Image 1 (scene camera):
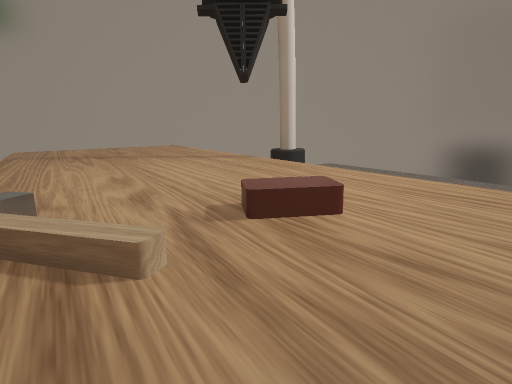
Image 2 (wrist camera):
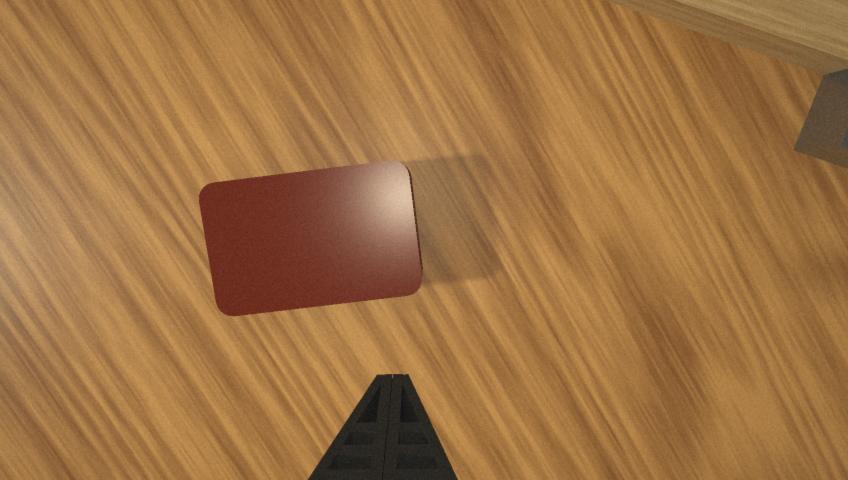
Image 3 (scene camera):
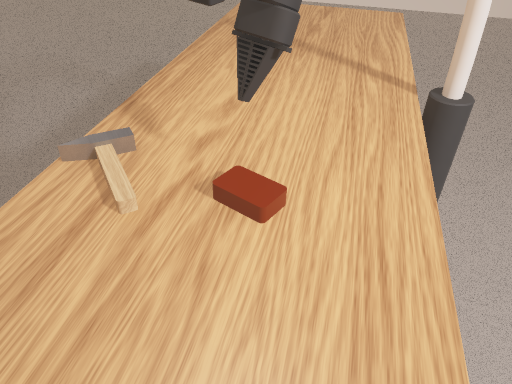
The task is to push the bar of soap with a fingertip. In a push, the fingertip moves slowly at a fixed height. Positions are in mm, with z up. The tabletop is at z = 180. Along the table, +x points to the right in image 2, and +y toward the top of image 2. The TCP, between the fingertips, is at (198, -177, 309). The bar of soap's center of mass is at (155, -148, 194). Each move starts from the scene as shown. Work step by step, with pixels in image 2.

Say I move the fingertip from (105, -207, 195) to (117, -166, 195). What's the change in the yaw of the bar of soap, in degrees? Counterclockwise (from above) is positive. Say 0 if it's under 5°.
Center of mass: (317, 236)
Path: (215, 361) to (237, 274)
Looking along the push, its line passes 31 mm left of the center of mass.
Pushing on the left turns it clockwise.
Answer: -13

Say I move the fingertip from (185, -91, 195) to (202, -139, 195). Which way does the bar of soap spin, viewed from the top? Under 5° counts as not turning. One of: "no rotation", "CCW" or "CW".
Center of mass: (317, 236)
Path: (381, 111) to (418, 217)
Looking along the push, its line passes 47 mm left of the center of mass.
Pushing on the left turns it clockwise.
Answer: CW

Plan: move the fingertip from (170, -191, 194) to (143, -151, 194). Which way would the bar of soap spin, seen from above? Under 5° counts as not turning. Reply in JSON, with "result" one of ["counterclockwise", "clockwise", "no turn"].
Center of mass: (317, 236)
Path: (350, 328) to (292, 242)
Looking along the push, its line passes 11 mm left of the center of mass.
Pushing on the left turns it clockwise.
Answer: {"result": "clockwise"}

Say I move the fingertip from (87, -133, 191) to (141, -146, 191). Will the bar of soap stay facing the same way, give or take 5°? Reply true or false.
Center of mass: (317, 236)
Path: (174, 204) to (289, 231)
Looking along the push, its line passes 1 mm right of the center of mass.
That leaves almost no lever to turn it.
Answer: true
